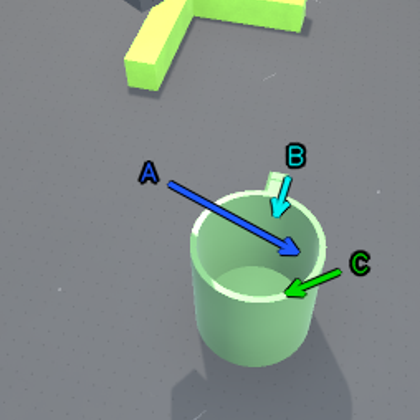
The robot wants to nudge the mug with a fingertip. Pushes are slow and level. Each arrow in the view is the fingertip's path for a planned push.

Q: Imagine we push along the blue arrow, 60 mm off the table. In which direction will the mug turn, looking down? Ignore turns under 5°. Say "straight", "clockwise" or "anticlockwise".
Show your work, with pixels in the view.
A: The push goes from (170, 184) to (296, 252).
In the view, it goes mostly right.
The center of mass is at (257, 277). Projected to the push's height, it's at (258, 253).
The push's line passes above the center of mass.
Pushing right, above the center of mass, turns it clockwise.
Answer: clockwise
